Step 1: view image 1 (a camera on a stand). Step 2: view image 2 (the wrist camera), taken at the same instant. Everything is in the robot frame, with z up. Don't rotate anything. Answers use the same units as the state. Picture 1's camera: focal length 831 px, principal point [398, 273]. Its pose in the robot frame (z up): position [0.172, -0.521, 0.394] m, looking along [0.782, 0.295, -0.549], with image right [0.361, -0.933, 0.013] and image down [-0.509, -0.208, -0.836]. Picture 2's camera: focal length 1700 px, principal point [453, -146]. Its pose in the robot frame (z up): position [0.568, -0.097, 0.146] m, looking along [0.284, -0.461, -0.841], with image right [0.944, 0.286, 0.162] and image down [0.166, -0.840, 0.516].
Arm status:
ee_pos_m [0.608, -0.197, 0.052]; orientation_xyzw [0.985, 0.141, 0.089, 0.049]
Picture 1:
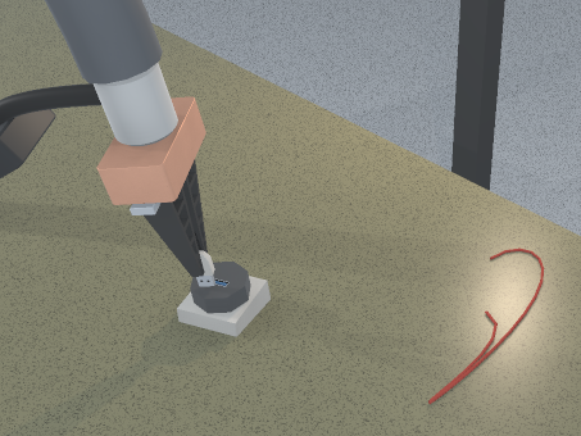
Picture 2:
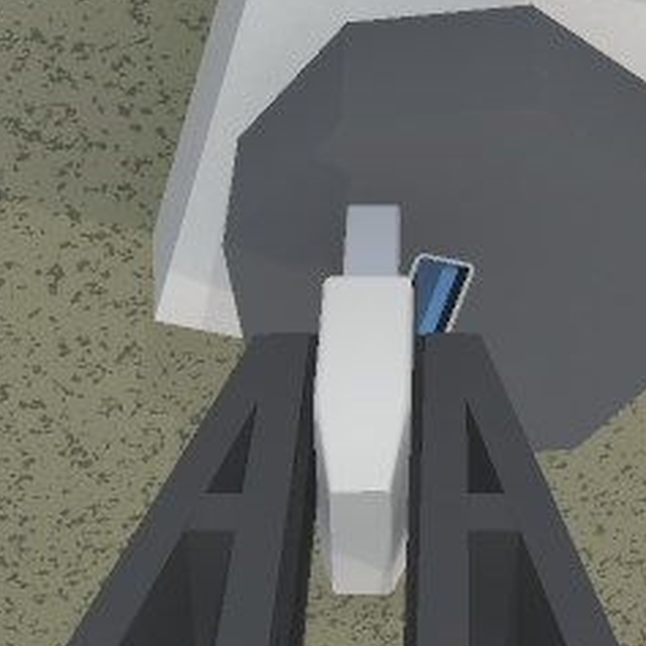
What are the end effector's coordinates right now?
[0.608, -0.197, 0.052]
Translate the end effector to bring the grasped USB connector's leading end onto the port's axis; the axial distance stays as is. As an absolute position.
[0.615, -0.204, 0.053]
